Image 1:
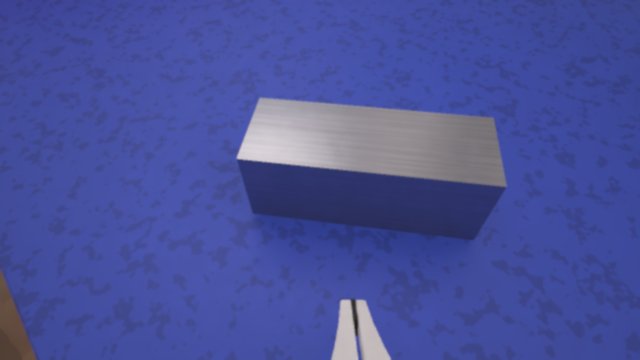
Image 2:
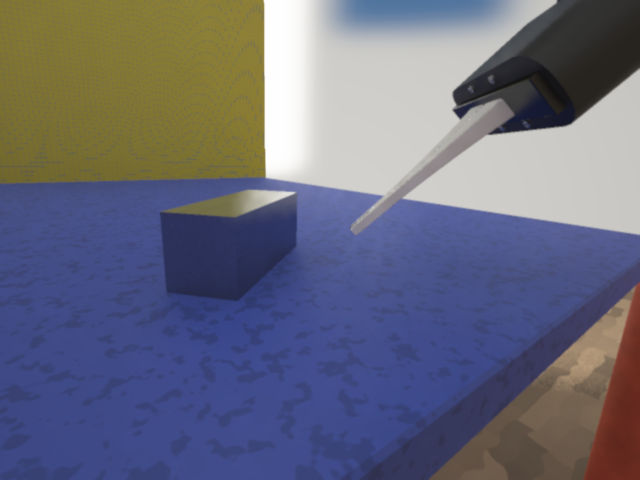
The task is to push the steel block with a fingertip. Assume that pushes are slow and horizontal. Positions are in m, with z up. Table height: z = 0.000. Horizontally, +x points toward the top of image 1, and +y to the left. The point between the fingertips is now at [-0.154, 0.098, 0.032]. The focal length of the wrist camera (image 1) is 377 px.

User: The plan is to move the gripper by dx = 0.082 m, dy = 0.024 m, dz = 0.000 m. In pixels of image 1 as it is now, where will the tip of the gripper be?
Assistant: [300, 158]

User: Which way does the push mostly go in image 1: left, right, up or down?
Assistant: up

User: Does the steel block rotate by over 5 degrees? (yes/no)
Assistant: yes

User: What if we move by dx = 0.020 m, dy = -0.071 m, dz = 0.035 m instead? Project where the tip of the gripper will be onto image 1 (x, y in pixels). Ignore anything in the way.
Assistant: [543, 217]

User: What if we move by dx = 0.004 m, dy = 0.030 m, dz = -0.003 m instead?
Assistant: [282, 298]
